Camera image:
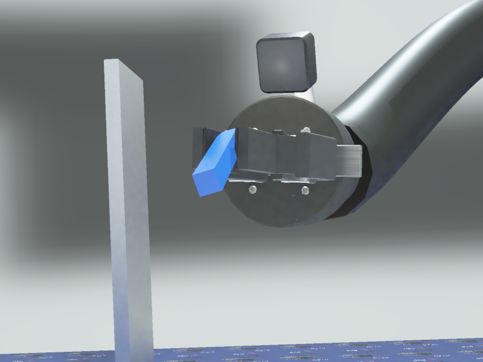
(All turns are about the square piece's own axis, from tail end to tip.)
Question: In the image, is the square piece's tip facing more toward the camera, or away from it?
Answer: Toward

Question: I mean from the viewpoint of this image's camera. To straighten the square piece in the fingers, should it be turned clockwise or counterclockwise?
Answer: Clockwise

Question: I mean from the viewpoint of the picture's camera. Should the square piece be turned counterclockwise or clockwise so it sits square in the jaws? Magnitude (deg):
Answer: 14 degrees clockwise
